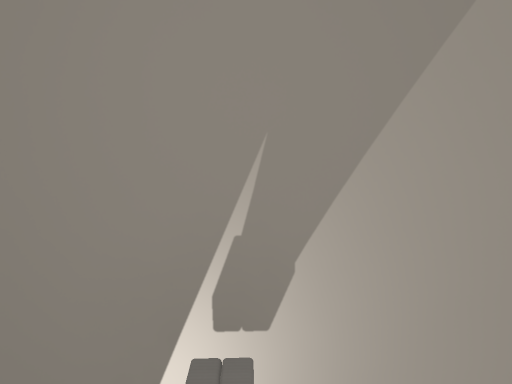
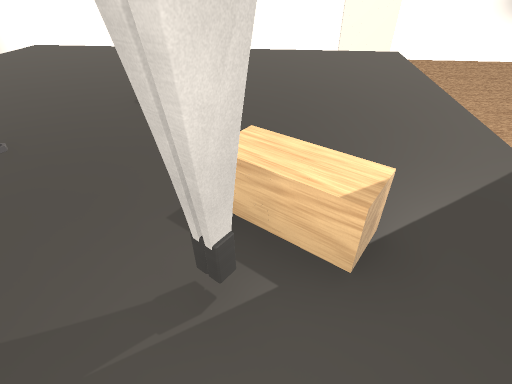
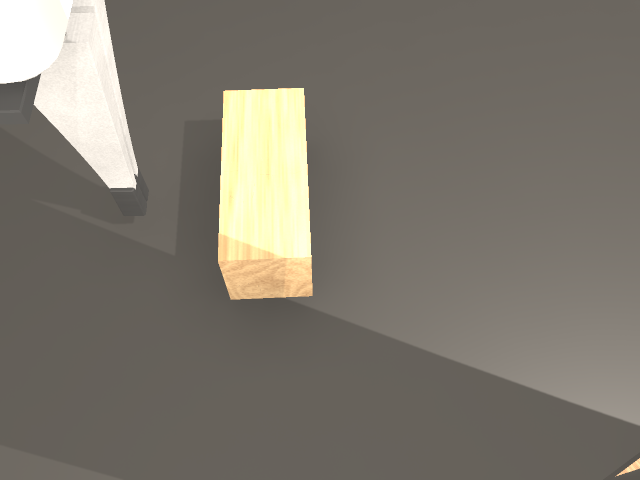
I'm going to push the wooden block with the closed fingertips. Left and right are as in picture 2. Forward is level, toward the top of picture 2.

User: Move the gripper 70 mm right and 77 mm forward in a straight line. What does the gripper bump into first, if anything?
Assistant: The wooden block
